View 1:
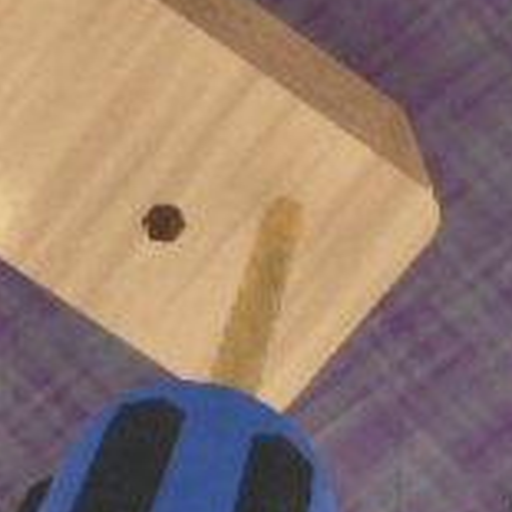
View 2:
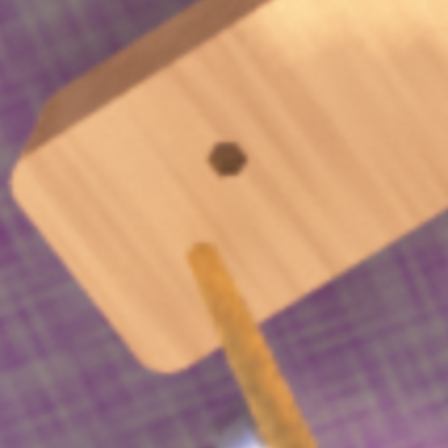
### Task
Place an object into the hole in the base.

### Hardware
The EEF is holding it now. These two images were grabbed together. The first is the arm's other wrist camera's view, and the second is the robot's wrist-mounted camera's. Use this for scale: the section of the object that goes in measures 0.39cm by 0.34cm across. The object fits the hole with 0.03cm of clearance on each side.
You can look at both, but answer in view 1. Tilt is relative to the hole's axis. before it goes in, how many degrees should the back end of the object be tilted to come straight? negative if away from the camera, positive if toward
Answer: -11.9°
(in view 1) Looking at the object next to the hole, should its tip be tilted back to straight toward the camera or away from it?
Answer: Its tip should be tilted back toward the camera.
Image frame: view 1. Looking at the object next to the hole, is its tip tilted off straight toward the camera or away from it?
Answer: Its tip is tilted off away from the camera.
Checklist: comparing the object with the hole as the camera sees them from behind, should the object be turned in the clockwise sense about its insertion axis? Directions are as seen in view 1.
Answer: No
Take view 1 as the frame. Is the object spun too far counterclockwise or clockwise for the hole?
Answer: Clockwise
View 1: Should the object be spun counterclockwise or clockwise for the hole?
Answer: Counterclockwise
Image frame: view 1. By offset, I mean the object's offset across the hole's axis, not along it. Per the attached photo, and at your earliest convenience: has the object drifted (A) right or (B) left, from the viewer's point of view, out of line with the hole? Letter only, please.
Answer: A
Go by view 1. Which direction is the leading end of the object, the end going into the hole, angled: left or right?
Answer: right
